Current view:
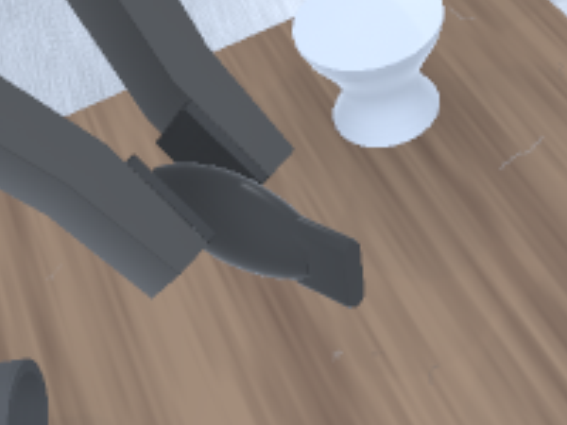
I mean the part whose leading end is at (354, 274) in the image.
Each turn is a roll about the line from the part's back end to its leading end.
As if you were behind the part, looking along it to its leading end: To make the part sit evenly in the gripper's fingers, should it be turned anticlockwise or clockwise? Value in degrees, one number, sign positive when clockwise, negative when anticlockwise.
+19
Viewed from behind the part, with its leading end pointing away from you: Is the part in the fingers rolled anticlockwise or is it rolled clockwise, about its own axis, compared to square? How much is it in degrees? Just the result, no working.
Anticlockwise, 19 degrees
